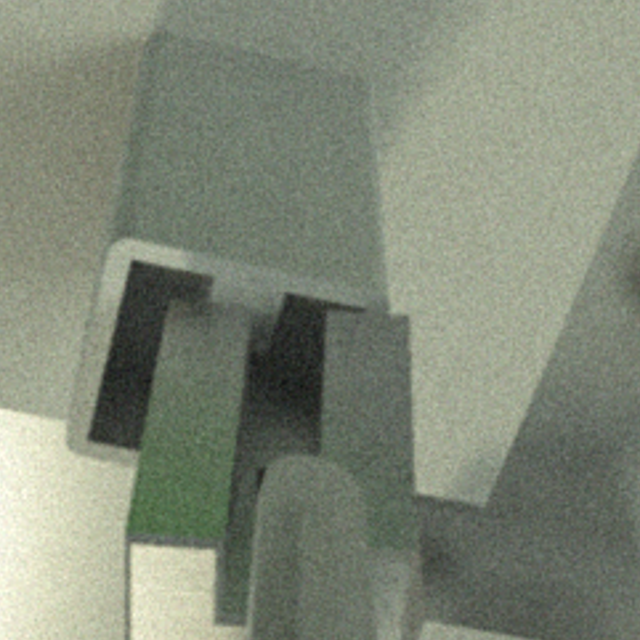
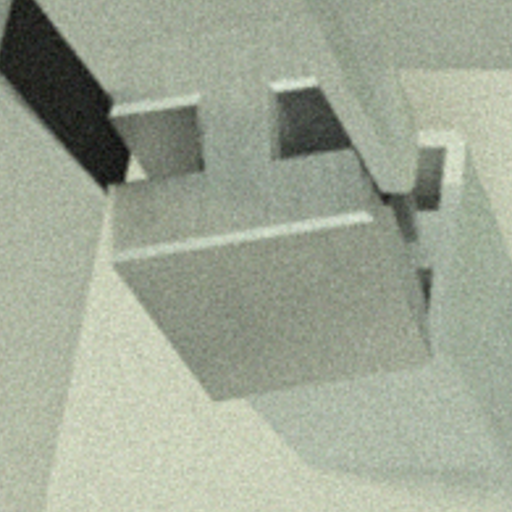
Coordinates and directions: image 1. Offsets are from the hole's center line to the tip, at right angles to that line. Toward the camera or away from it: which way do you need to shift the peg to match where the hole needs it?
Toward
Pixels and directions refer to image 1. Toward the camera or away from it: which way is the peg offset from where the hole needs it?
Away
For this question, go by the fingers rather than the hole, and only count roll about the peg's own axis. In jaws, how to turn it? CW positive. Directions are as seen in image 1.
+12°
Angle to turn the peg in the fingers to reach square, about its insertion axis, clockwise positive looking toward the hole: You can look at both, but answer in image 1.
+12°
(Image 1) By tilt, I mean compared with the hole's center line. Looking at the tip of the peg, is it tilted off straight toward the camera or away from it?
Away
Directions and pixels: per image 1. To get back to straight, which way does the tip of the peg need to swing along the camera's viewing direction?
Toward the camera
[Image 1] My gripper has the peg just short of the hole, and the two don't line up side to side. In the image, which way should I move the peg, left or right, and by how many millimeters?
Left, 7.2 mm
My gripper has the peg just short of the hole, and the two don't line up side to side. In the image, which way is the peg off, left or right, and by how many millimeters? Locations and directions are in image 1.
Right, 7.2 mm
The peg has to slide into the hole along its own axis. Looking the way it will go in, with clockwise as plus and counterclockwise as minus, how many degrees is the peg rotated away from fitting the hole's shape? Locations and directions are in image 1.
-12°
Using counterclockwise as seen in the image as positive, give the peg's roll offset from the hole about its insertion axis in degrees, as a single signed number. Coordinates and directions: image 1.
12
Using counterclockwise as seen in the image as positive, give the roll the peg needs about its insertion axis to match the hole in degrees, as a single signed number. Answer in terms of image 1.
-12
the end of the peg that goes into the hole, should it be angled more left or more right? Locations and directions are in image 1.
left
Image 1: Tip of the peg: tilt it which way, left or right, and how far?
2° to the left
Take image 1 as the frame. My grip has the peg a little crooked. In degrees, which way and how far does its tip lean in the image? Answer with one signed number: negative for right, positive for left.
-2°
